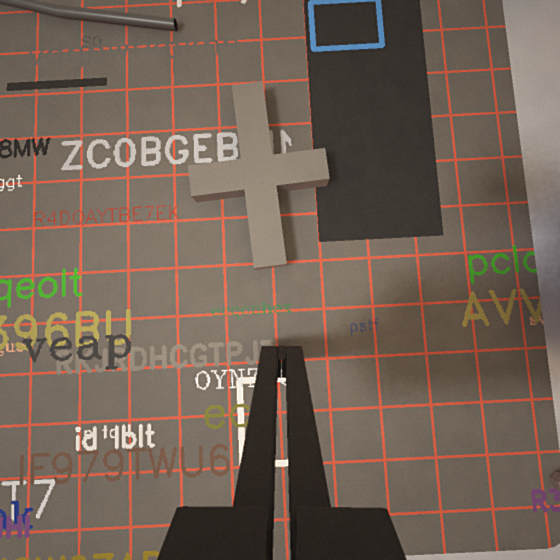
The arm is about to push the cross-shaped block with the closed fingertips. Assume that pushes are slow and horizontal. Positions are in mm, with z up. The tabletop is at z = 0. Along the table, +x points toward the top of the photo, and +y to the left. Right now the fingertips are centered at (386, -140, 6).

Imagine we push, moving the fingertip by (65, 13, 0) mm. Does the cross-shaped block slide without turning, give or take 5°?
Yes.

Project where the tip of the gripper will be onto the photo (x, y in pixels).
(261, 247)

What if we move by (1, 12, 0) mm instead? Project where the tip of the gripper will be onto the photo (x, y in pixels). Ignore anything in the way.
(261, 351)
